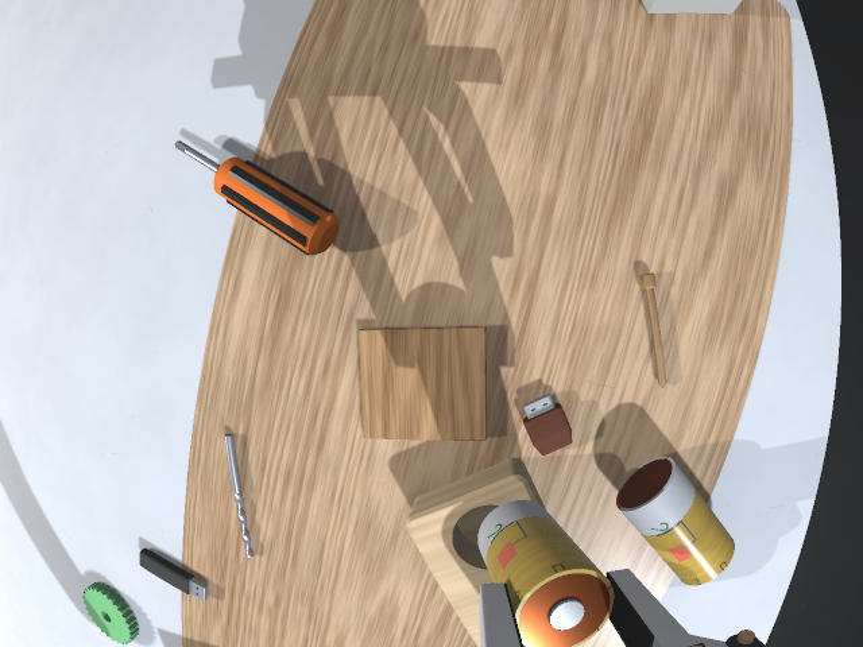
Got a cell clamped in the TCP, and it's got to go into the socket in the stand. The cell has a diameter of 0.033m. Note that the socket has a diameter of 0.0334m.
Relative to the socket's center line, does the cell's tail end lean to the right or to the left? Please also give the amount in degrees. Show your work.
Tip at (516, 535)
50 mm back along its center line: (554, 596)
If it were straight, that would be at (520, 604)
The difference has a component of 34.2 px to the right
At about 3.08 px/mm, that's 34.2 / 3.08 = 11.1 mm
Its tail end leans asin(11.1 / 50) = 13° that way, so its tip points to the left
=> 13° right

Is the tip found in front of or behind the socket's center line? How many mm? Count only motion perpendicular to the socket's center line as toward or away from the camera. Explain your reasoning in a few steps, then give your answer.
Tip at (516, 535), socket at (490, 538)
Gap along the axis ≈ 5.6 mm
Pushed straight in, it lands at (515, 529)
Its miss has a component of 8.5 px toward the viewer
Scale that way ≈ 1.96 px/mm
Offset = 8.5 / 1.96 = 4.3 mm
=> 4.3 mm in front

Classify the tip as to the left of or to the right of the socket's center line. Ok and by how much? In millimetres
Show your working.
Tip at (516, 535), socket at (490, 538)
Gap along the axis ≈ 5.6 mm
Pushed straight in, it lands at (515, 529)
Its miss has a component of 25.5 px to the right
Scale that way ≈ 2.31 px/mm
Offset = 25.5 / 2.31 = 11.0 mm
=> 11.0 mm right

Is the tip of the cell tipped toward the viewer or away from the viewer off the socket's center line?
Away

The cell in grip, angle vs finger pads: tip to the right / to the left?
Left
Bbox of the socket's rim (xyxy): [452, 505, 528, 569]
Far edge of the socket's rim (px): (491, 569)
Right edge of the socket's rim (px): (528, 536)
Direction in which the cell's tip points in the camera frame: [-0.10, 0.03, 1.00]
